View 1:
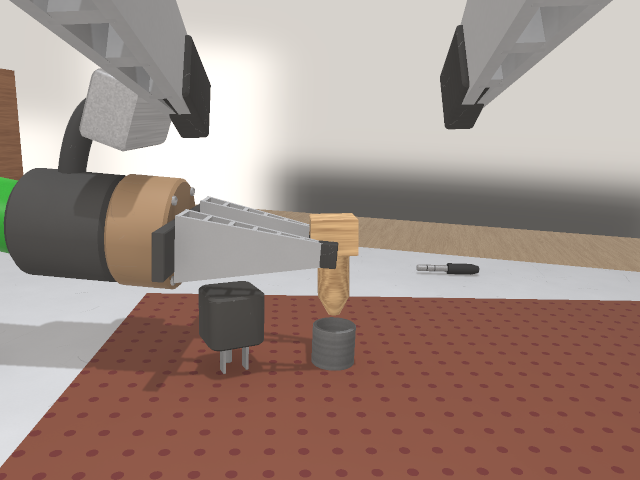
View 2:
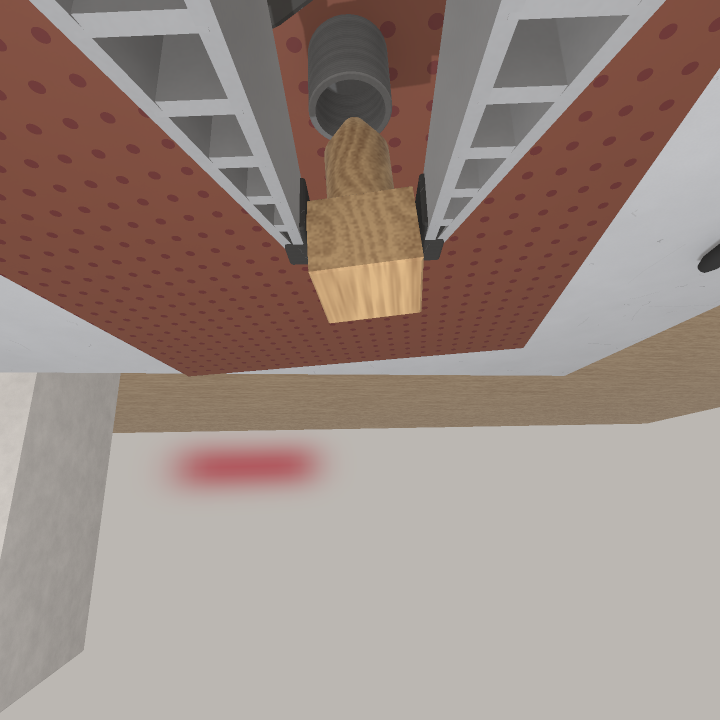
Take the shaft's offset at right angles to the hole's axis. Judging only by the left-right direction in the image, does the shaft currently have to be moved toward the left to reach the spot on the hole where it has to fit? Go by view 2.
Yes

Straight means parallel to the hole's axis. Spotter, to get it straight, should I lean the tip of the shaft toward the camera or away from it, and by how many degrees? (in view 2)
Toward the camera, 3°

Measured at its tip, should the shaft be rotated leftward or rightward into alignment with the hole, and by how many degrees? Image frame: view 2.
Rightward, 2°

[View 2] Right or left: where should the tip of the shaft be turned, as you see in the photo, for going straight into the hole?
right

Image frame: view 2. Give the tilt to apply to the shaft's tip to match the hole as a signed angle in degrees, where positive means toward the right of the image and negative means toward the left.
+2°
